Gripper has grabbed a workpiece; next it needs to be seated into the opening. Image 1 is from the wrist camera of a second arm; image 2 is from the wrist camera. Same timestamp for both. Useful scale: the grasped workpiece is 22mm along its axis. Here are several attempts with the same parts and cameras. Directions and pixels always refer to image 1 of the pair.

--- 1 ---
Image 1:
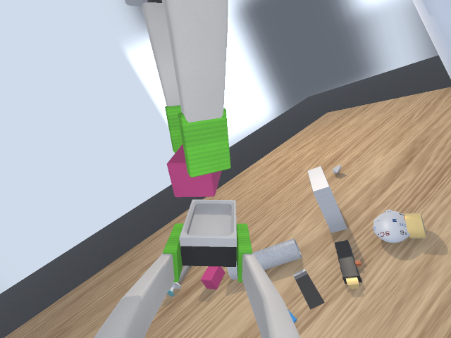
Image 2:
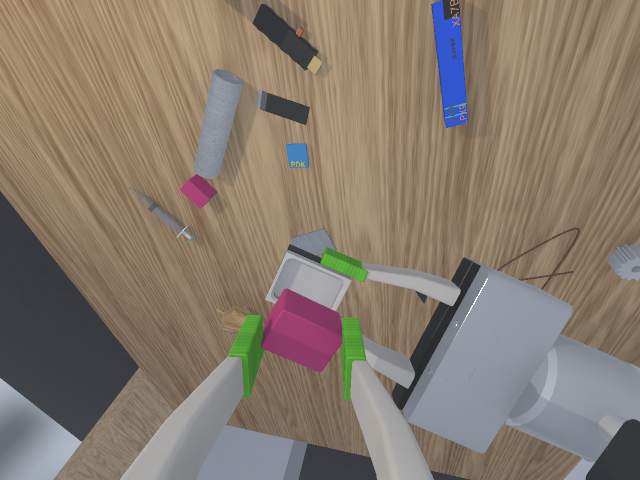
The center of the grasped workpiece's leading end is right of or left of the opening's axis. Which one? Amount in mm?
6.0 mm left

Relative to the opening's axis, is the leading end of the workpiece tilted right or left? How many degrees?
6° right

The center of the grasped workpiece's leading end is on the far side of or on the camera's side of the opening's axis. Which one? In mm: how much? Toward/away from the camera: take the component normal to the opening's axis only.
0.8 mm to the far side

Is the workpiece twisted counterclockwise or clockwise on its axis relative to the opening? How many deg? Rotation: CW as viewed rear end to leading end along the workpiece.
5° clockwise

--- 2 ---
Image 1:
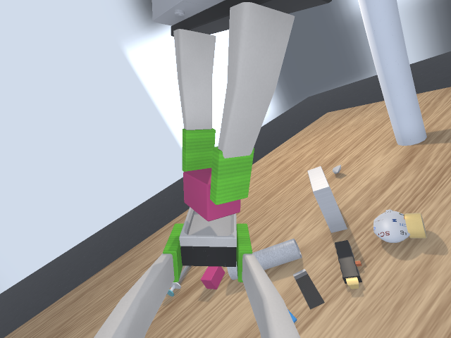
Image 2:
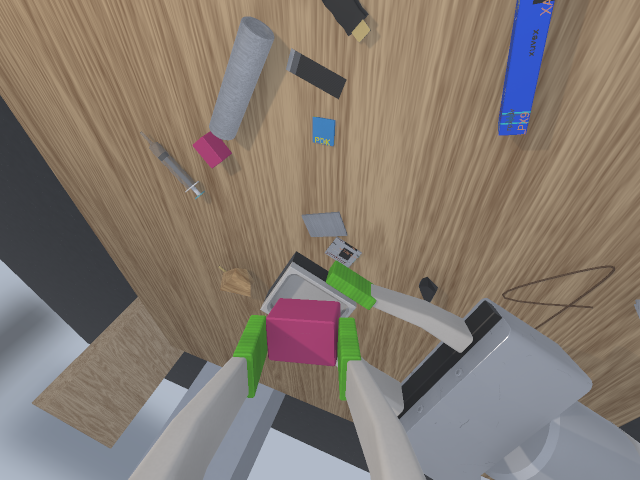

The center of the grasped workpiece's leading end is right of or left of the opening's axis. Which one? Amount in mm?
0.1 mm left

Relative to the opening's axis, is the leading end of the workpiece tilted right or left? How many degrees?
1° left

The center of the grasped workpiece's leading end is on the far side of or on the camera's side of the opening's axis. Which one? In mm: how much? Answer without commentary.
2.3 mm to the camera's side

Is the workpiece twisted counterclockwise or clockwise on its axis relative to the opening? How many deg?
36° counterclockwise

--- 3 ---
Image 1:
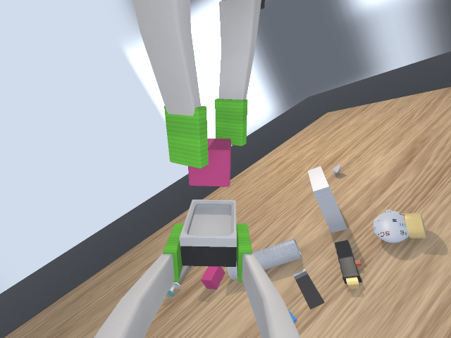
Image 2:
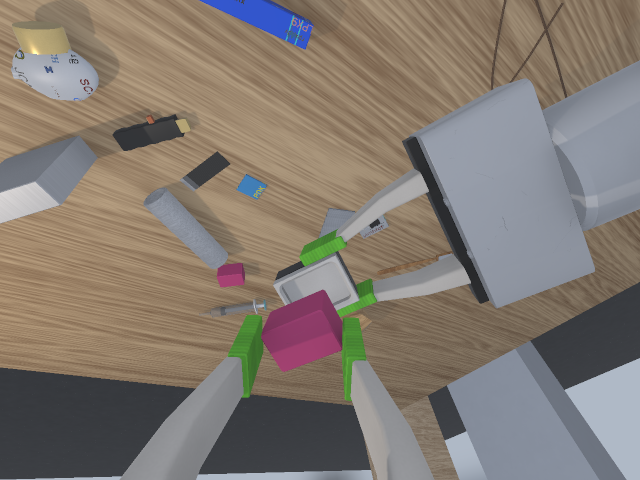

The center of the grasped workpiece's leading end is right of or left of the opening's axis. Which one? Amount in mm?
1.2 mm right

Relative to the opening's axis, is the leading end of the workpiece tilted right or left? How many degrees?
1° left

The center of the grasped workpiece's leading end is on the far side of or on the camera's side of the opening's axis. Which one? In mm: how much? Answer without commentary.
4.6 mm to the far side

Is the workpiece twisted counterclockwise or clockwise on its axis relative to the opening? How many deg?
0°
